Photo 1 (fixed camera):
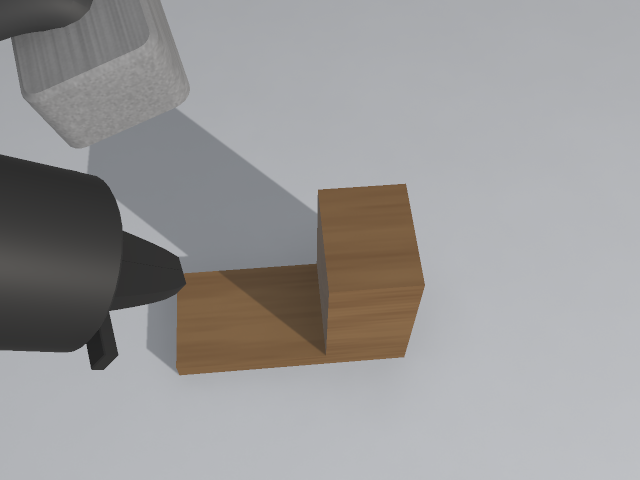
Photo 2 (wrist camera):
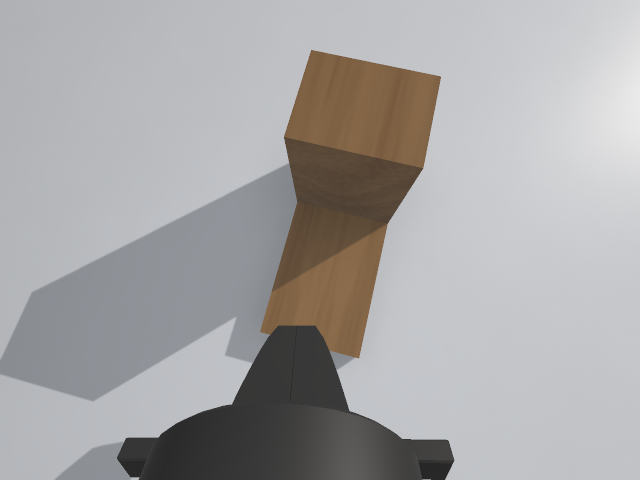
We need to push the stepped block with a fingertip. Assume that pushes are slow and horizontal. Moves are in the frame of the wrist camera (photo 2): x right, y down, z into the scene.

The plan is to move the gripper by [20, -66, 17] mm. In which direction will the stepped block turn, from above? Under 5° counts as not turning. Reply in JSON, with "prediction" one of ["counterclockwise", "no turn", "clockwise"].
{"prediction": "no turn"}

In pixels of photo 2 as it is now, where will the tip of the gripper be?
[344, 173]

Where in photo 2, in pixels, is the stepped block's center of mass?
[348, 182]

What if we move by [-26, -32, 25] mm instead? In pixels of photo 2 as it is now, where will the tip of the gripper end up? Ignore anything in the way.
[246, 248]

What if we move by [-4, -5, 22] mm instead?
[291, 307]
